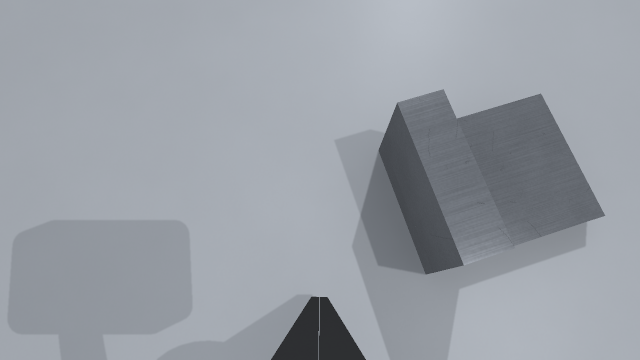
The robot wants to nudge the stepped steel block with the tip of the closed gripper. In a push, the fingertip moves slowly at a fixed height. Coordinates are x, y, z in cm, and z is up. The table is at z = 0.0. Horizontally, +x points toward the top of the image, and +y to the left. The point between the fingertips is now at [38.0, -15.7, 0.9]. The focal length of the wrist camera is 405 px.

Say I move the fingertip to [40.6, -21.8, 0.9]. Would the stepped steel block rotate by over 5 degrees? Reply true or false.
true
